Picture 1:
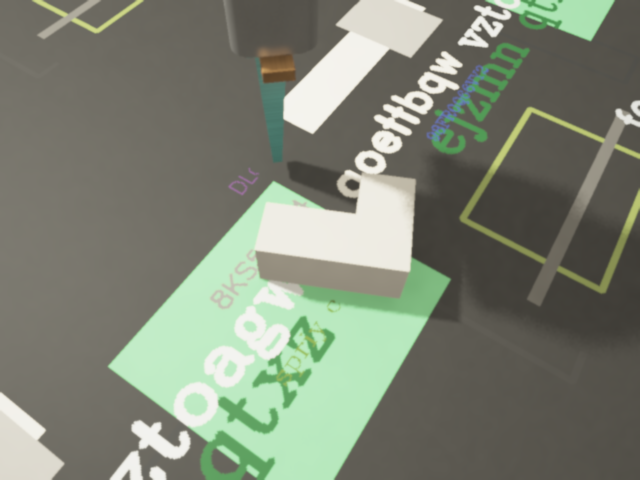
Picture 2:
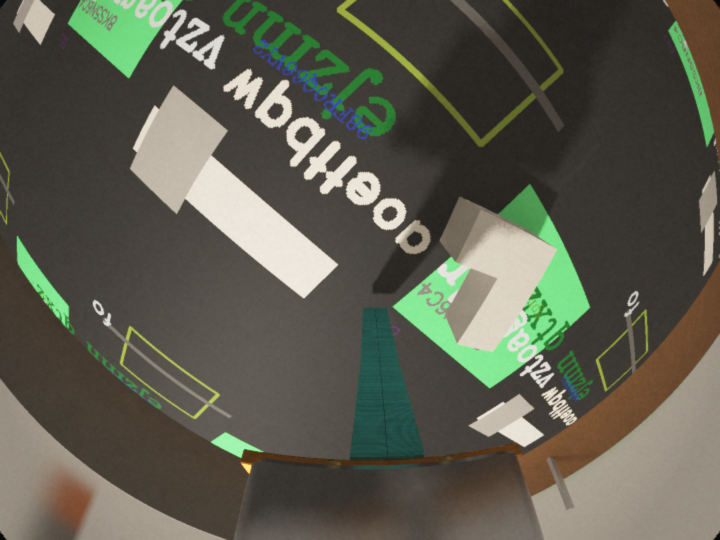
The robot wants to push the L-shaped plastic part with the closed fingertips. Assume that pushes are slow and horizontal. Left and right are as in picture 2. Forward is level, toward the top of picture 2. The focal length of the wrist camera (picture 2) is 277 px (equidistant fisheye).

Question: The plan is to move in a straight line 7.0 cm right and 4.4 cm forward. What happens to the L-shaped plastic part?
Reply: It slides, and turns clockwise by about 25° (seen from above).

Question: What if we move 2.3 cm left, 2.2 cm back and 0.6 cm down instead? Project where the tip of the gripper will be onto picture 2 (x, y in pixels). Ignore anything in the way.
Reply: [338, 331]

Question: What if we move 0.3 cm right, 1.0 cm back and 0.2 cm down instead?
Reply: [378, 321]

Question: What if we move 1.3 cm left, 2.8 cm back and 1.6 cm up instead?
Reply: [353, 362]

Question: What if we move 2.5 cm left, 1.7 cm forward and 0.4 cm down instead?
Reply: [333, 282]
